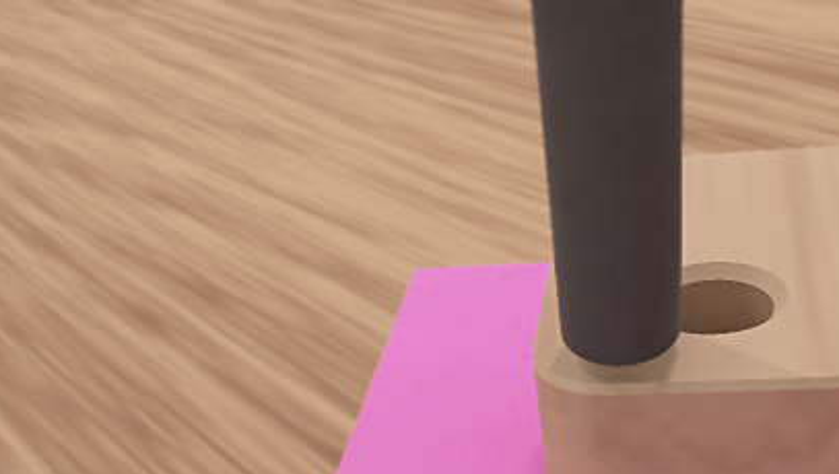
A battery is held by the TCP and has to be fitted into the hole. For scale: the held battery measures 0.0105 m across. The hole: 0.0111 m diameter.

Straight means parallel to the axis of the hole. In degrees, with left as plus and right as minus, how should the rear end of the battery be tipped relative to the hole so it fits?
+1.6°
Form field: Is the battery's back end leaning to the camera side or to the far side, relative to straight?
The back end leans 9.2° to the camera side.
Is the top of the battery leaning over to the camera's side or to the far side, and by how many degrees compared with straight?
To the camera's side, 9.2 degrees.
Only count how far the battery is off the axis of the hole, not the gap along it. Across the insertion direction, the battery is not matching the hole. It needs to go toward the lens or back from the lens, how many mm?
Back from the lens, 8.0 mm.
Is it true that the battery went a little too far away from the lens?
No
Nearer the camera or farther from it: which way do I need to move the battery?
Farther from it.
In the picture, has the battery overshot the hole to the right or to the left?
It has overshot to the left.
